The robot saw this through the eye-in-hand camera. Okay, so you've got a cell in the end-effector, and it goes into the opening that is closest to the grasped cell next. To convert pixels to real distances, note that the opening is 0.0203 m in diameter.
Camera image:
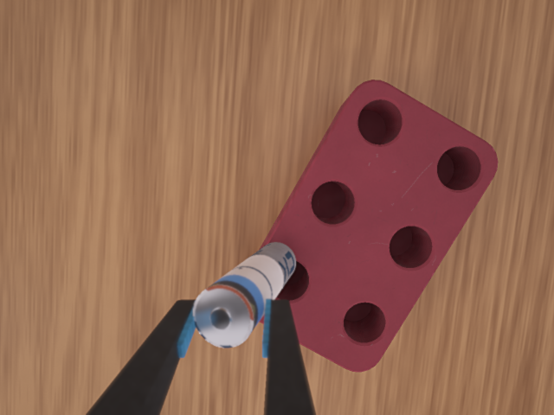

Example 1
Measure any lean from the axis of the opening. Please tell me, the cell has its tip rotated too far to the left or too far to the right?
Too far to the right.
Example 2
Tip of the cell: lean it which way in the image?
Left
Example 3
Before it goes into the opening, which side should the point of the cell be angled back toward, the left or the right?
It should be angled back toward the left.
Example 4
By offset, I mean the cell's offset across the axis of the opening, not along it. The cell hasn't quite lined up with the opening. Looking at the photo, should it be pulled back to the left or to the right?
It should be pulled back to the right.
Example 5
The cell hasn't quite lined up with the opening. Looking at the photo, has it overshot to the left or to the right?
It has overshot to the left.
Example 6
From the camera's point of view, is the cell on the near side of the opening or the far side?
The near side.
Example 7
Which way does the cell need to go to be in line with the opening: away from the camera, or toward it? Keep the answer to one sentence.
It needs to go away from the camera.
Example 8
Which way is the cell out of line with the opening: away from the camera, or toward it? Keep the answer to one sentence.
It is out of line toward the camera.
